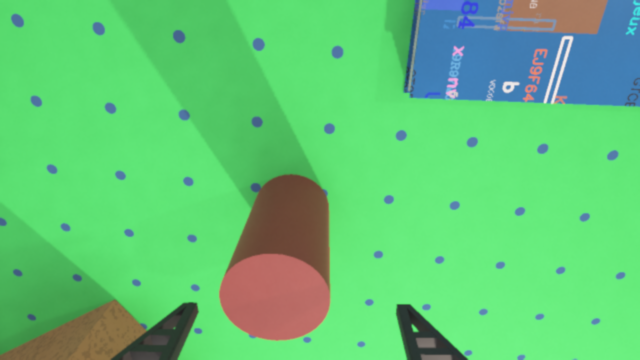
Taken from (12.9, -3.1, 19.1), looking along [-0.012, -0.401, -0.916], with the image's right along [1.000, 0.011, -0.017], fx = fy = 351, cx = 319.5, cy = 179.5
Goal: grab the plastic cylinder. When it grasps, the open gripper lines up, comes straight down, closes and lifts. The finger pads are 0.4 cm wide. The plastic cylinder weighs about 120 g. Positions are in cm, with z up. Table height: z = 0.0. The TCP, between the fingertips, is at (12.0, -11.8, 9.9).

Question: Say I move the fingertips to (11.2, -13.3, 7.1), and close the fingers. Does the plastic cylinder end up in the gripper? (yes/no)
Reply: yes

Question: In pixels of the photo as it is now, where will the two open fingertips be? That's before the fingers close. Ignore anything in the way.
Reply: (206, 285) and (361, 287)

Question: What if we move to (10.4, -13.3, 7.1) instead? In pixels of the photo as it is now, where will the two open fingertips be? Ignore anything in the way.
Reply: (187, 284) and (343, 285)
